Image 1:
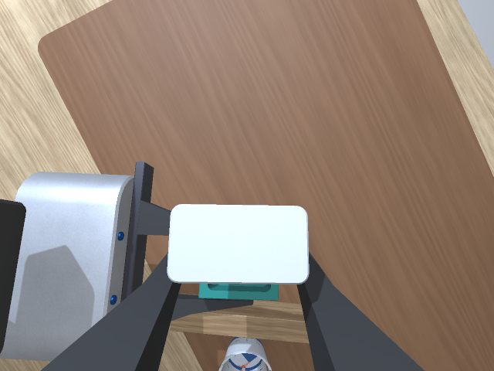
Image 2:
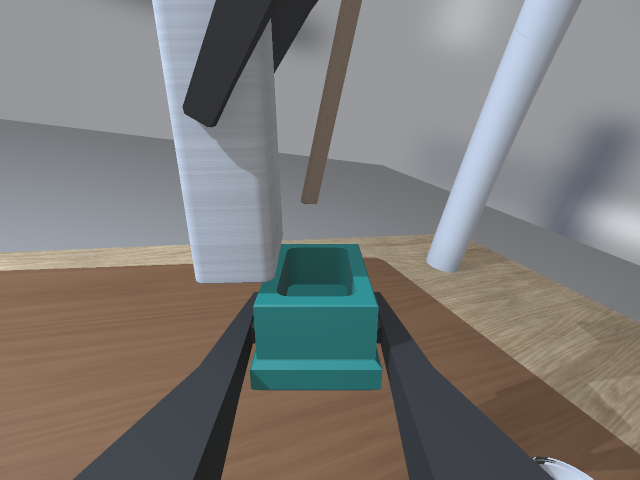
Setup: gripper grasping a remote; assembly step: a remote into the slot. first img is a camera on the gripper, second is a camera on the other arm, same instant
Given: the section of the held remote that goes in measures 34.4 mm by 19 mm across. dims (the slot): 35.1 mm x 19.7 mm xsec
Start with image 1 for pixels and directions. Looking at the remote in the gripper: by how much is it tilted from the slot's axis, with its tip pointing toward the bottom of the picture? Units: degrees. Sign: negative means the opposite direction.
1

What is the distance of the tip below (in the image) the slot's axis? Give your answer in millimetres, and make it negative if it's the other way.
-20.0

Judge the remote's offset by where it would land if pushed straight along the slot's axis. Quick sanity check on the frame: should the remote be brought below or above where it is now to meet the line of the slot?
Below

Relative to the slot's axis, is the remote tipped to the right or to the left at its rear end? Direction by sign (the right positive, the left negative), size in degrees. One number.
-3

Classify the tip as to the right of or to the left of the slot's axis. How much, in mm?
right, 0.3 mm
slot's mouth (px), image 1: [240, 272]
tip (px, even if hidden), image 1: [241, 236]
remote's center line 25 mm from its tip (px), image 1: [240, 237]
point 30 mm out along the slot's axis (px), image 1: [242, 284]
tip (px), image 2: [245, 255]
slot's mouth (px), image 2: [316, 267]
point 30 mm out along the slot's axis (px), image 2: [316, 161]
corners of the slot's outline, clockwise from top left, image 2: [287, 247], [346, 247], [357, 296], [274, 296]
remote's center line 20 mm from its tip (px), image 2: [238, 184]
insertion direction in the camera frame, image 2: [0.00, 0.95, 0.31]
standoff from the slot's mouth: 4.1 mm
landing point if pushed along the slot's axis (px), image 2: [246, 268]
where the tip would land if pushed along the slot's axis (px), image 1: [240, 236]

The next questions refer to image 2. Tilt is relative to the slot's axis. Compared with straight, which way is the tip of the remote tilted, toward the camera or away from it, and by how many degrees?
Away from the camera, 3°

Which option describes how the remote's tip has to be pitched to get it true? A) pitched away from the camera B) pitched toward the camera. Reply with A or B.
B

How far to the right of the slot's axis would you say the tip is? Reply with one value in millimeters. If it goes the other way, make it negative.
-19.9
